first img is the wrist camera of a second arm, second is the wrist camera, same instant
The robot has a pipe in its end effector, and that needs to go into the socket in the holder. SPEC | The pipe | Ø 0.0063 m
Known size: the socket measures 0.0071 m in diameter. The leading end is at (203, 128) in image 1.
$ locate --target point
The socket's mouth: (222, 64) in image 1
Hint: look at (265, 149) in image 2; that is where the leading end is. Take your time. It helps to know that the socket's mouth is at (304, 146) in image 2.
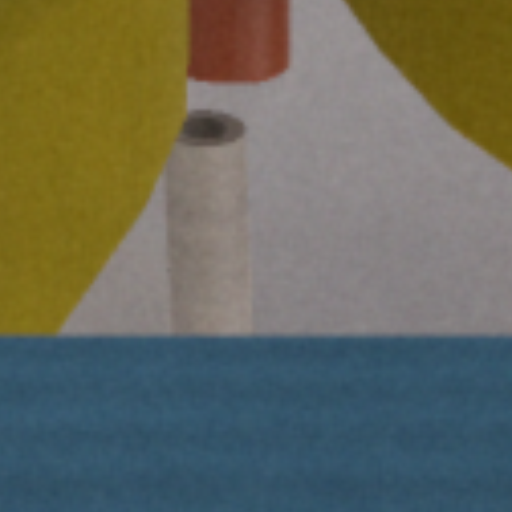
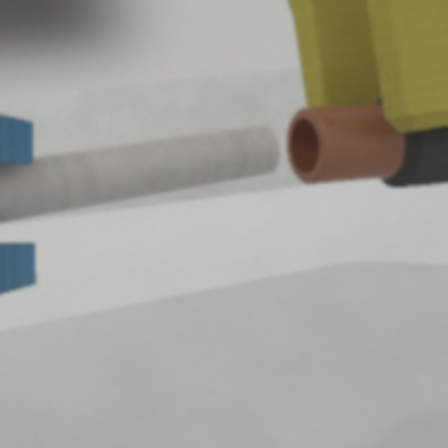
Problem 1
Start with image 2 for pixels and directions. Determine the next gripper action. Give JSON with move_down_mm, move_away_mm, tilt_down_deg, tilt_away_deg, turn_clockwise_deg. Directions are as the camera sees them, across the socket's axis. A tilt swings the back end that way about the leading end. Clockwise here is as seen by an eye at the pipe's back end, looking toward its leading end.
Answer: {"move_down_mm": -0.1, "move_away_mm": -1.4, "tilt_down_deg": -5, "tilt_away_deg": 4, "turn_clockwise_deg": 0}
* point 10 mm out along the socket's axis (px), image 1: (221, 195)
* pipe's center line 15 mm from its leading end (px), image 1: (210, 314)
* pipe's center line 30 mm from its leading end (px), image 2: (25, 188)
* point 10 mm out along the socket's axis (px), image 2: (233, 150)
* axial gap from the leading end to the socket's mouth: 4.9 mm
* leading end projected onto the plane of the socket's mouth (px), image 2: (298, 147)
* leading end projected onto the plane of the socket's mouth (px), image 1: (203, 64)

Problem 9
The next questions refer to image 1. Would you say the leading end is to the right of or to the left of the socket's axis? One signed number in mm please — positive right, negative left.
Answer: -1.4

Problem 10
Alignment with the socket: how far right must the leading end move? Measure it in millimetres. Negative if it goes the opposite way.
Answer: +1.4
